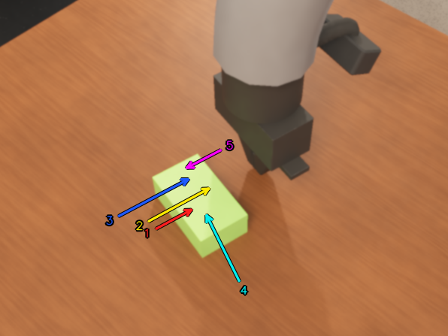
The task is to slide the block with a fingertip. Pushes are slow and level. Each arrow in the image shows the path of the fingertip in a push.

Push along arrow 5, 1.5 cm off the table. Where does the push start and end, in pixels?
From [220, 150] to [187, 167]

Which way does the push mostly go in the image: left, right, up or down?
left

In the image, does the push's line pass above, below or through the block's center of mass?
Above it

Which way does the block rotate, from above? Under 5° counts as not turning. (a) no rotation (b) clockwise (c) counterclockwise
c
